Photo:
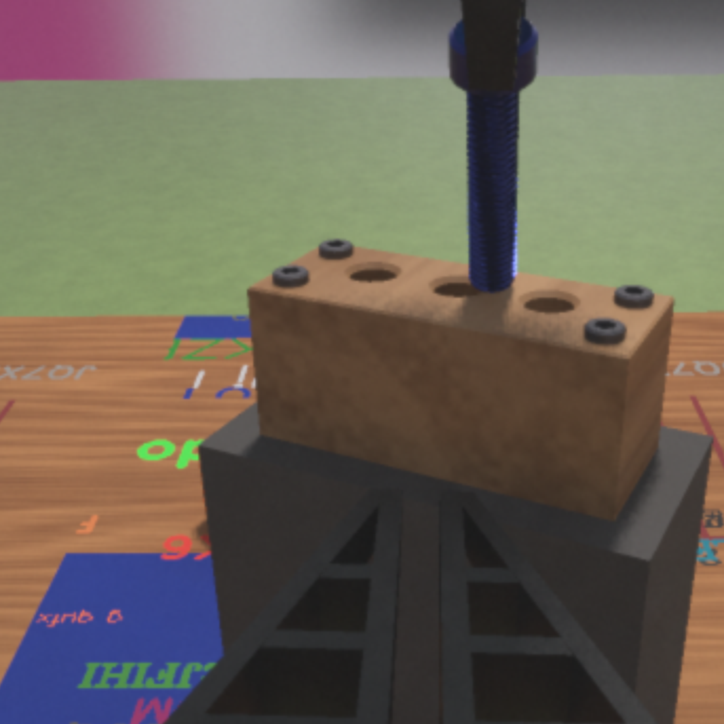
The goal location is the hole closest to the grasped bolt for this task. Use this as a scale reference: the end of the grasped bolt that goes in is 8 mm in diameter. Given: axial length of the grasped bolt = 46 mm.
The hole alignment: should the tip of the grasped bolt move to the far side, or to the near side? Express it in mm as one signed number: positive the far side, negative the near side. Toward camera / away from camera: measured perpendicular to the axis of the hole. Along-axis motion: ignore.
0

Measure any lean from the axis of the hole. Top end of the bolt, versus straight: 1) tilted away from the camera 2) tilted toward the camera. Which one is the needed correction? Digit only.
1

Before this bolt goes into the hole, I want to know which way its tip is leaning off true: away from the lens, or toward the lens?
Away from the lens

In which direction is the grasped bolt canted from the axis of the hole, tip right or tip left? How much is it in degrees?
Right, 1°
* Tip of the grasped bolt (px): (492, 278)
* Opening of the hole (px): (458, 286)
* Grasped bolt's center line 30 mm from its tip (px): (492, 127)
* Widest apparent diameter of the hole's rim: 49 px
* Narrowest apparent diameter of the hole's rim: 18 px
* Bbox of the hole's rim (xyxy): [433, 277, 482, 295]
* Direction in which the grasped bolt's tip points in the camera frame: [0.05, 0.64, 0.77]
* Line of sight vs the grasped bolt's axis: 47°
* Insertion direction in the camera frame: [0.01, 0.88, 0.47]
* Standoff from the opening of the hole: 2 mm
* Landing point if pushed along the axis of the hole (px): (491, 286)
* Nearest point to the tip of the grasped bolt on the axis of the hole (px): (458, 277)
